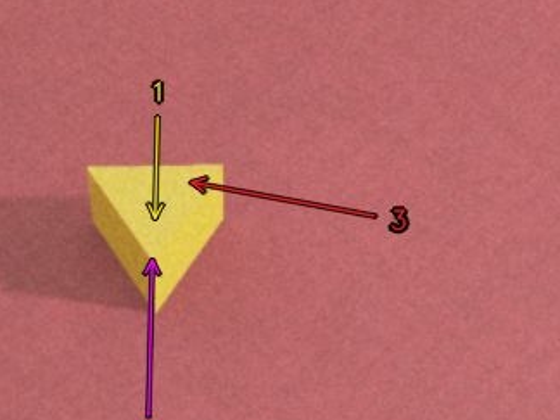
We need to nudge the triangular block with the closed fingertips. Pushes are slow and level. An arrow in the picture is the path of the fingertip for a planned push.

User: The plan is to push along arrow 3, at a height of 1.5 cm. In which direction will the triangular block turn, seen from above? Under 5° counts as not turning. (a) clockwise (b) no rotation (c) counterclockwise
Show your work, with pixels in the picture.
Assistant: The push goes from (375, 216) to (191, 182).
In the picture, it goes mostly left.
The center of mass is at (155, 223). Projected to the push's height, it's at (154, 210).
The push's line passes above the center of mass.
Pushing left, above the center of mass, turns it counterclockwise.
Answer: c
